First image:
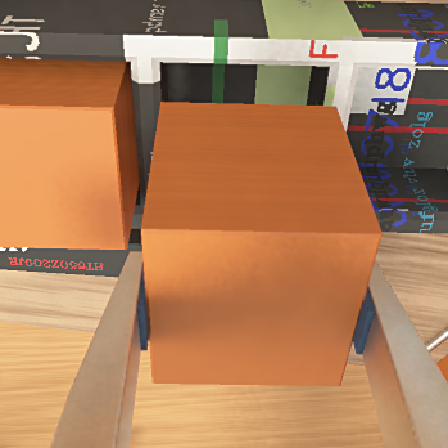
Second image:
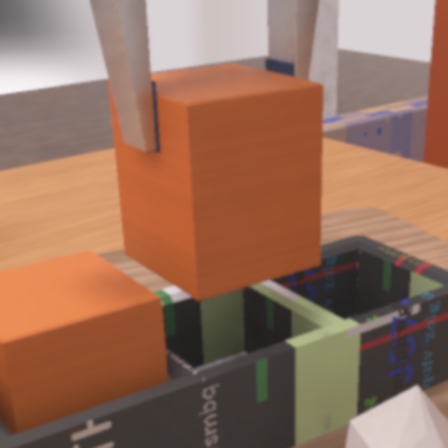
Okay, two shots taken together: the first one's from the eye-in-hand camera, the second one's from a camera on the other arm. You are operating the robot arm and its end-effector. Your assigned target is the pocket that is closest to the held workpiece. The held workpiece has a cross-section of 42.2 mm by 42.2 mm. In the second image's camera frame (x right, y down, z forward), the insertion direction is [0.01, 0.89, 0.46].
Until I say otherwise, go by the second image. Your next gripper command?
It's lined up and straight, so guide it straight in.
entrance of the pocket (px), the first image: (240, 145)
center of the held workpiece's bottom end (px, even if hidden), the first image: (243, 179)
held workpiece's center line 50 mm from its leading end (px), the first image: (252, 311)
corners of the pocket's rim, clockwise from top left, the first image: (159, 64), (331, 69), (307, 212), (164, 209)
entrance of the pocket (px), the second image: (223, 316)
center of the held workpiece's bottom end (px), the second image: (221, 261)
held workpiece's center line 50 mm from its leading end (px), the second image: (214, 89)
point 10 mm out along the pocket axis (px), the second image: (221, 287)
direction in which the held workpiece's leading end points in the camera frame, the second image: [0.01, 0.89, 0.46]
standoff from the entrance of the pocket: 18.5 mm
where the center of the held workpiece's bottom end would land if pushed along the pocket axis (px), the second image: (223, 316)
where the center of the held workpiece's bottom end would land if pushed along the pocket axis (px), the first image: (241, 145)
